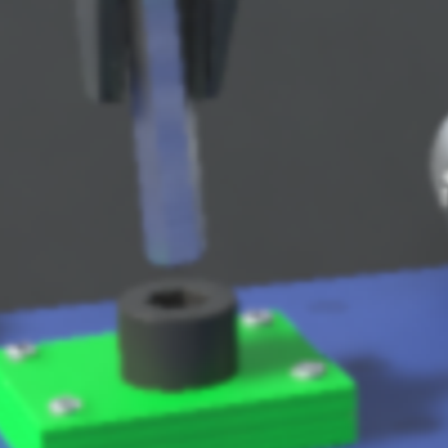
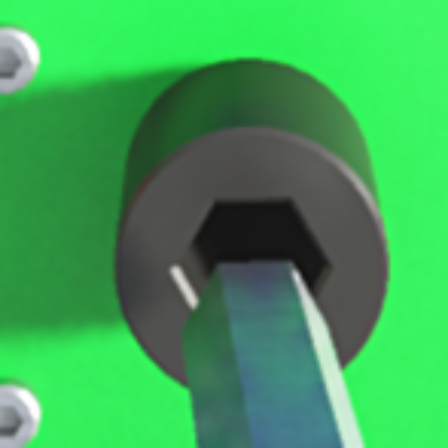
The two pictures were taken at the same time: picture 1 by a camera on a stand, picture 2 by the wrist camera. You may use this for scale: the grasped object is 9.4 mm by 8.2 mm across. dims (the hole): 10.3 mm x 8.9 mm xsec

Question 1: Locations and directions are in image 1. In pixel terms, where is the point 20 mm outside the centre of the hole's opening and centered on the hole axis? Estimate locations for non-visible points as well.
(174, 175)
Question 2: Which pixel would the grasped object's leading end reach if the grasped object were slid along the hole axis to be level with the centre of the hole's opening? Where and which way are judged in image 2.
(250, 268)
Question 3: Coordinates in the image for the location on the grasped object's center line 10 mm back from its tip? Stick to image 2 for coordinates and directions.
(271, 407)
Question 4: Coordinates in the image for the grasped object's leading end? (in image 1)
(176, 256)
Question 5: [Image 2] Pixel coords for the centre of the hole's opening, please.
(252, 269)
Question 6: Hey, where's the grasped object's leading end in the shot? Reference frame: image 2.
(252, 324)
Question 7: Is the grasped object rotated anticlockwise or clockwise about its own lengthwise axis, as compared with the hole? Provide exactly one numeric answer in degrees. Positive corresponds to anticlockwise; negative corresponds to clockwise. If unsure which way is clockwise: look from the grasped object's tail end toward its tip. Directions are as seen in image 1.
-1
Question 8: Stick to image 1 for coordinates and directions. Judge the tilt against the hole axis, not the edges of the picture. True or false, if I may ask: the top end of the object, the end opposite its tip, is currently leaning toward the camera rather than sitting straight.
True
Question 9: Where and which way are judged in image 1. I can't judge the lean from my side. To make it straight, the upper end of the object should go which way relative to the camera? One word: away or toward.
away
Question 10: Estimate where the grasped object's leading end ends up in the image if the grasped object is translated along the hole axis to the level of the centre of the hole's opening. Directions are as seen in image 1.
(177, 298)
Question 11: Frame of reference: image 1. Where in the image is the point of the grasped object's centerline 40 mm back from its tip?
(153, 12)
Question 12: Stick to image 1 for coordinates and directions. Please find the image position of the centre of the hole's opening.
(177, 298)
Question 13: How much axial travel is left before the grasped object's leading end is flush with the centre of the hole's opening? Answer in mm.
6.9 mm
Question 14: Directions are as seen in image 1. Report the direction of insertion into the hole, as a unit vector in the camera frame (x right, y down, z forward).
[0.09, 0.88, 0.46]
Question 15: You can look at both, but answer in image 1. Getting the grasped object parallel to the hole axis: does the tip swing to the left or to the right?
left
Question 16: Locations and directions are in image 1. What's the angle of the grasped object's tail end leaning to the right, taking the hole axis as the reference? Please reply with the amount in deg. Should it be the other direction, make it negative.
-4
